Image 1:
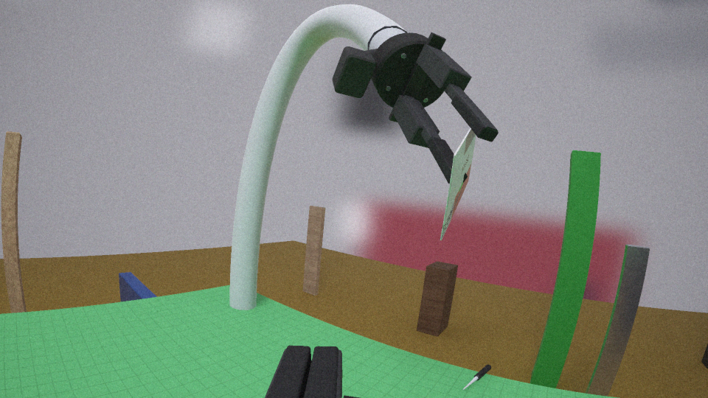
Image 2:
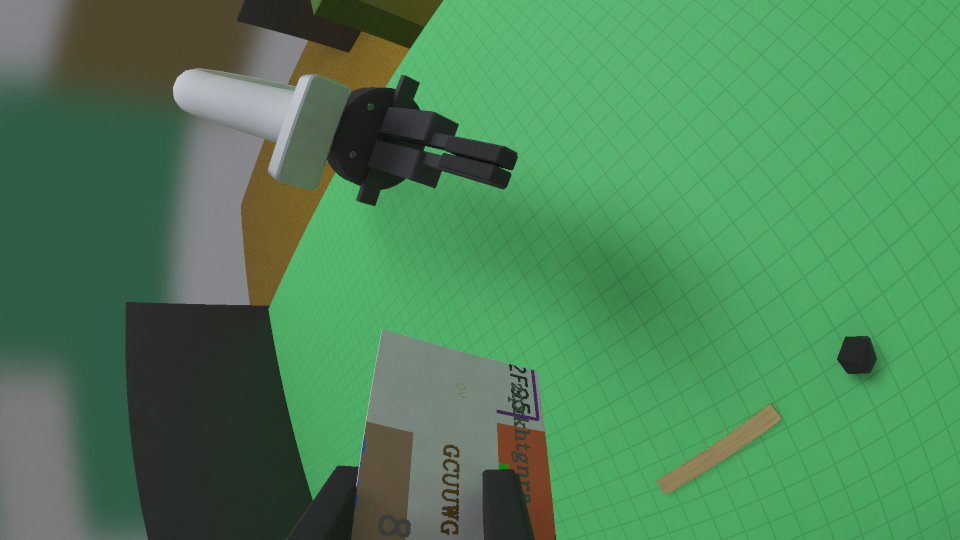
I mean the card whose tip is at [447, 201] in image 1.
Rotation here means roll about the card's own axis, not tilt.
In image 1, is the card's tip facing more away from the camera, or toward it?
Toward

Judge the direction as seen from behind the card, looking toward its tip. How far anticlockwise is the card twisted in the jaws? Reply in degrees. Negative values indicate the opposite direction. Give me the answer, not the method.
-24

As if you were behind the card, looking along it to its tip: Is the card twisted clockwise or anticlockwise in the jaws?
Clockwise
